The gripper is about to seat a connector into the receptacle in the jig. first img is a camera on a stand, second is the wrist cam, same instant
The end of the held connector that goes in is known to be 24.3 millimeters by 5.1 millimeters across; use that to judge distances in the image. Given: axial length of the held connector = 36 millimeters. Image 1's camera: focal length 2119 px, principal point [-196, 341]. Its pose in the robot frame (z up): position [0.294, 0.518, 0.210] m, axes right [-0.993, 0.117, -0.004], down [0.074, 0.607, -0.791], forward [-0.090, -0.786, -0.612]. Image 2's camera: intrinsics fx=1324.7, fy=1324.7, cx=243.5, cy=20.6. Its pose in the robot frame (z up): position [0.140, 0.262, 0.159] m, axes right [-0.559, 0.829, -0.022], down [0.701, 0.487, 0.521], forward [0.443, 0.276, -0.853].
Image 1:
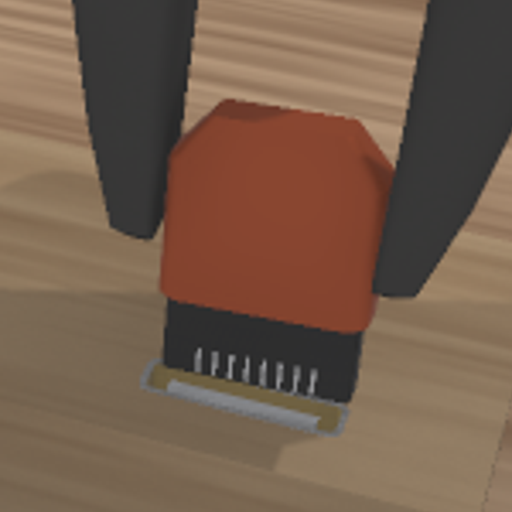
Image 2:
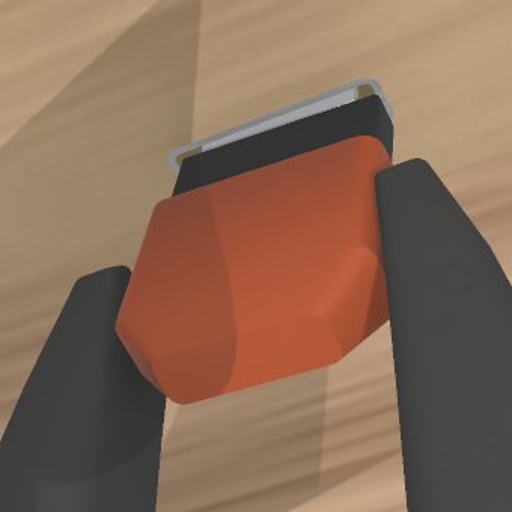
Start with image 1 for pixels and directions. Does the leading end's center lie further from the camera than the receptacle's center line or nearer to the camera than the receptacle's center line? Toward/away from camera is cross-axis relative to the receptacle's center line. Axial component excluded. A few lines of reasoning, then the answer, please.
Image 1: leading end at [257, 376], receptacle at [243, 397]
Image 2: leading end at [286, 144], receptacle at [279, 137]
Let g be the gap along the axis, d the offset away from image 1's camera, and s the offset to the right in image 1
s ≈ 1.4 mm
In image 1 it looks 2.9 mm out along the axis: 0.78 g + 0.62 d = 2.9
In image 2 it looks 0.7 mm out along the axis: 0.59 g - 0.67 d - 0.44 s = 0.7
Solving: g = 3.1 mm, d = 0.8 mm
=> further
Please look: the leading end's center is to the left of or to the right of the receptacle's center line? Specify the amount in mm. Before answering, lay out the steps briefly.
Leading end at [257, 376], receptacle at [243, 397]
Gap along the axis ≈ 3.1 mm
Pushed straight in, it lands at [254, 395]
Its miss has a component of 11.2 px to the right
Scale that way ≈ 7.92 px/mm
Offset = 11.2 / 7.92 = 1.4 mm
=> 1.4 mm right
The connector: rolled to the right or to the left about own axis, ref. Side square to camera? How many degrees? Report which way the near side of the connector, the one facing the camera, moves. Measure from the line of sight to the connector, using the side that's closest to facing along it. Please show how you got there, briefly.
Across its leading end, its midline runs from [165, 358] to [353, 396]
Square to the camera, that would run from [162, 366] to [355, 387]
So it's rolled about 10° to the left
=> 10 degrees left
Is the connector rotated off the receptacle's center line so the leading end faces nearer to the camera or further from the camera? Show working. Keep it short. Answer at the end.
If it were straight, the connector would be seen about 52° from end-on
It's seen about 60° from end-on
Its back end leans 60 - 52 = 8° further from the camera, so its leading end points nearer to the camera
=> nearer
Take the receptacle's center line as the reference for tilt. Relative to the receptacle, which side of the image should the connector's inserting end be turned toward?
Left
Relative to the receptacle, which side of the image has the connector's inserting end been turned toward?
Right
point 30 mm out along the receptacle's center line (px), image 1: [273, 204]
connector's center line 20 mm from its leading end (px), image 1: [273, 238]
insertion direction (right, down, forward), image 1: [0.00, 0.79, 0.61]
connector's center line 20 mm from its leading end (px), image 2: [266, 250]
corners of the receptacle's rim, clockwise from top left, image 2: [172, 156], [369, 81], [388, 118], [194, 190]
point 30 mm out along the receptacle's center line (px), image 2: [279, 324]
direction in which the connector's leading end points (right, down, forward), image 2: [0.13, -0.45, 0.89]
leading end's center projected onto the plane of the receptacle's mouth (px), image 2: [286, 127]
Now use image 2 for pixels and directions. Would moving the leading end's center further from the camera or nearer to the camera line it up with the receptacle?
further
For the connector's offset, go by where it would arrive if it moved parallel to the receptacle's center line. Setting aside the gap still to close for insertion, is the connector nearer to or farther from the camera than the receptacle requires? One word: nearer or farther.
nearer
